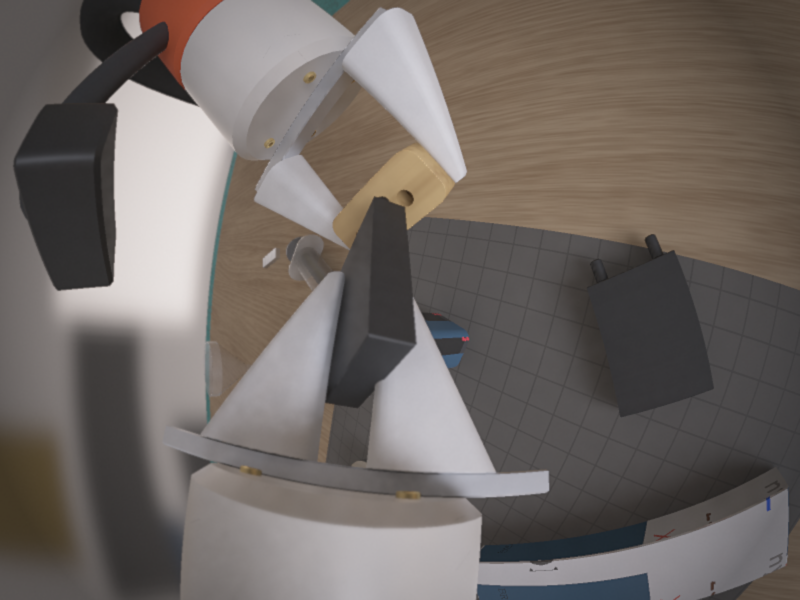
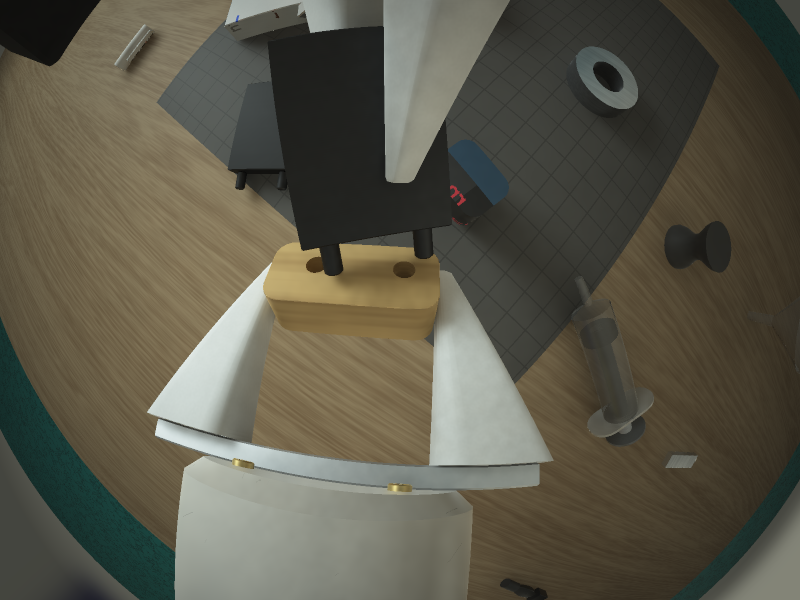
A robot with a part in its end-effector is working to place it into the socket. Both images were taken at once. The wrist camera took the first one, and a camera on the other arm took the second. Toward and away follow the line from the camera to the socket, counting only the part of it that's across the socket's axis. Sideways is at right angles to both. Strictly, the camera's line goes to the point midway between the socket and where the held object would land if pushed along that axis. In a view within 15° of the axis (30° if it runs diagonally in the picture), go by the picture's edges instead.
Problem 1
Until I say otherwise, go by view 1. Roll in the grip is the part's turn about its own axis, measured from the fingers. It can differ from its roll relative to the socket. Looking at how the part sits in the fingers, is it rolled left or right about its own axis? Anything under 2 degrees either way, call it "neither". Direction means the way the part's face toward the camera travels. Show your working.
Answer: Across its leading end, its midline runs from [362, 226] to [375, 230]
Square in the fingers, that would run from [362, 228] to [376, 228]
So it's rolled about 24° right
=> right
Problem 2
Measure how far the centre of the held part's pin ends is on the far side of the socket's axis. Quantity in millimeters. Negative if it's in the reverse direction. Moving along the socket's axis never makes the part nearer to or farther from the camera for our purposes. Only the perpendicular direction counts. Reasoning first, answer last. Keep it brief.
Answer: View 1: leading end at [369, 228], socket at [382, 218]
View 2: leading end at [379, 264], socket at [359, 266]
Let g be the gap along the axis, d the offset away from view 1's camera, and s the offset to the right in view 1
s ≈ -0.9 mm
In view 1 it looks 6.2 mm out along the axis: 0.57 g + 0.82 d + 0.01 s = 6.2
In view 2 it looks 0.1 mm out along the axis: 0.68 g - 0.14 d + 0.72 s = 0.1
Solving: g = 2.3 mm, d = 6.0 mm
=> 6.0
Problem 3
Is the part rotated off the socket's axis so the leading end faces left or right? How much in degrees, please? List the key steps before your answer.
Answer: Leading end at [369, 228]
50 mm back along its center line: [363, 342]
If it were straight, that would be at [287, 313]
The difference has a component of 75.1 px right
At about 3.8 px/mm, that's 75.1 / 3.8 = 19.8 mm
Its back end leans asin(19.8 / 50) = 23° that way, so its leading end points left
=> left, 23 degrees
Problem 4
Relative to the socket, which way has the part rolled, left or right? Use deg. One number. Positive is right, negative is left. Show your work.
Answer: Across its leading end, its midline runs from [362, 226] to [375, 230]
Matched to the socket, that would run from [363, 224] to [374, 231]
So it's rolled about 17° left
=> -17
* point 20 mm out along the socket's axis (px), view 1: [357, 243]
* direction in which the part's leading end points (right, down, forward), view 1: [-0.04, -0.76, 0.65]
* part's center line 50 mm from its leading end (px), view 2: [356, 74]
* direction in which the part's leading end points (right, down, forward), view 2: [0.10, 0.86, 0.49]
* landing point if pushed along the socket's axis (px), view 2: [380, 270]
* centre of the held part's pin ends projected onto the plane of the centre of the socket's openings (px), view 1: [371, 225]
